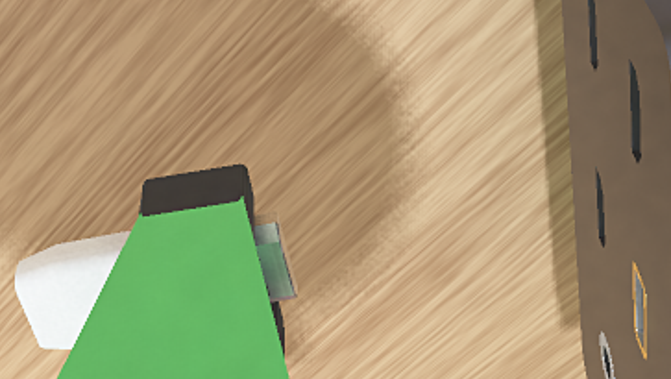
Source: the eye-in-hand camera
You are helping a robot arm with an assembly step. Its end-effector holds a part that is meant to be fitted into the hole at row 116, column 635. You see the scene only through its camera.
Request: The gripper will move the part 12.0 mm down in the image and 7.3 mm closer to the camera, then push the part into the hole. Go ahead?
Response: Not yet. That move goes the wrong way. Shift the part 12.0 mm up in the image and 7.3 mm closer to the camera. Then slide it straight in.
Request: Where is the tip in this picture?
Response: (287, 258)
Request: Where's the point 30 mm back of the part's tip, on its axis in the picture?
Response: (89, 294)
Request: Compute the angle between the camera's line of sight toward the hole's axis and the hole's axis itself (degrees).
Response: 79.0°
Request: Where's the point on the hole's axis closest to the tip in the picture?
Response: (269, 175)
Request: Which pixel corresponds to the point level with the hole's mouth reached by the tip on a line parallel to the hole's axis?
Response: (639, 204)
